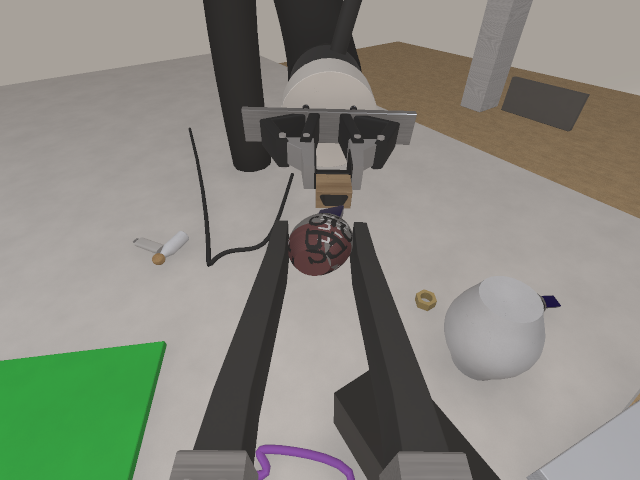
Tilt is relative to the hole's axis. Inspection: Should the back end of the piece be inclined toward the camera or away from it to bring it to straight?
The back end should be inclined 13° away from the camera.
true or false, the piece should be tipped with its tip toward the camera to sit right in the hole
true
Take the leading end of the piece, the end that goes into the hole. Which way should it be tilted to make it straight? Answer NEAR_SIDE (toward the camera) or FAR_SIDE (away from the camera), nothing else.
NEAR_SIDE
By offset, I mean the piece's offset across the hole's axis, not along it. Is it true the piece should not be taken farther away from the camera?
Yes
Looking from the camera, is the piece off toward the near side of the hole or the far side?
Far side
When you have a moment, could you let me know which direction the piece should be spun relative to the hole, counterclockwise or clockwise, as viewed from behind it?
Clockwise
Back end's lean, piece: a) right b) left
b
